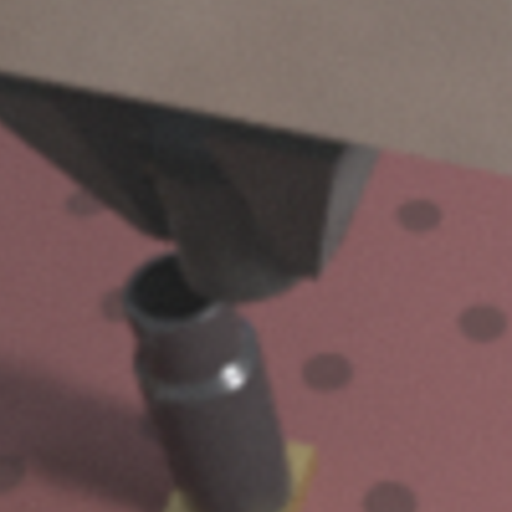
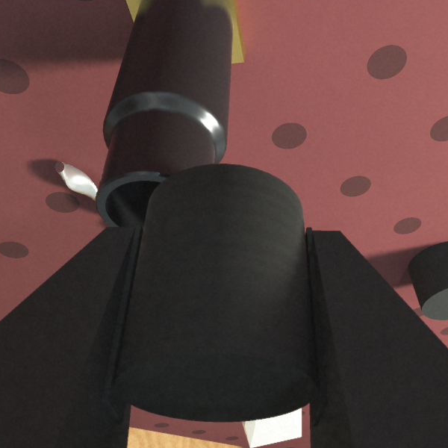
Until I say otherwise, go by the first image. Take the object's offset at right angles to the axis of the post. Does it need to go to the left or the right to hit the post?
left

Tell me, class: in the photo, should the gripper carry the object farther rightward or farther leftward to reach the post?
It should carry it farther leftward.
